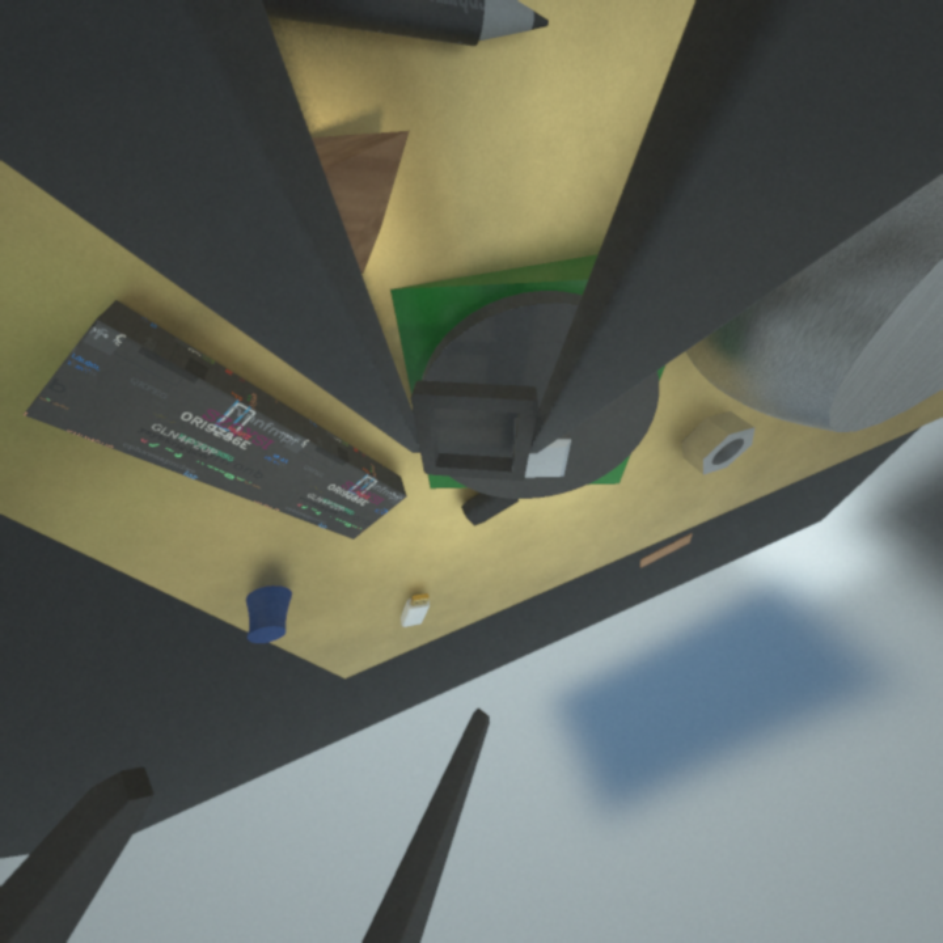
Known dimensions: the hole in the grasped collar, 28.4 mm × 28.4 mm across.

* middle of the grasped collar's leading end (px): (475, 428)
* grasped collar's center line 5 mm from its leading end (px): (474, 438)
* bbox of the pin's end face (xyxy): [520, 446, 566, 477]
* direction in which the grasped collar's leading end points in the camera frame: [0.09, -0.77, 0.63]
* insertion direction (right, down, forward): [0.01, -0.72, 0.69]
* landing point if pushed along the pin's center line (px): (475, 420)
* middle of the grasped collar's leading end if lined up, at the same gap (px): (543, 470)
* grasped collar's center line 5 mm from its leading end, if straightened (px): (475, 437)
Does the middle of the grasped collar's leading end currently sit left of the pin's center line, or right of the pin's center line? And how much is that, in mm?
left, 23 mm
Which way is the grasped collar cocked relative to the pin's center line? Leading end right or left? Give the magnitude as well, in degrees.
right, 5°
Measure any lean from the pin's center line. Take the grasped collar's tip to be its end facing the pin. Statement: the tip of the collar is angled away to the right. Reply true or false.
true
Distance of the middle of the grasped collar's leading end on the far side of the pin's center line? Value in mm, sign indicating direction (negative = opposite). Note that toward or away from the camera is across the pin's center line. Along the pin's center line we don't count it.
-25
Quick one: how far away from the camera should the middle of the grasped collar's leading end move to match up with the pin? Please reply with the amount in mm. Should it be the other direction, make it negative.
25
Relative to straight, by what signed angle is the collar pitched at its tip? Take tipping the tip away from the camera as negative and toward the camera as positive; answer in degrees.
+4°
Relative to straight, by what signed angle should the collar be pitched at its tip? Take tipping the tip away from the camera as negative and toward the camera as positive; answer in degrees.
-4°
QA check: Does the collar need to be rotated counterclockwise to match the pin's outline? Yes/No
Yes
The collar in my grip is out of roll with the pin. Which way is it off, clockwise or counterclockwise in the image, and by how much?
Clockwise, by 3°.
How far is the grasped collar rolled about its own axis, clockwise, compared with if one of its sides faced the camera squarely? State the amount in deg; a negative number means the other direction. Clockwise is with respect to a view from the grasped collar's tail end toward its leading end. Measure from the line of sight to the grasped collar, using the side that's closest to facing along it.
-5
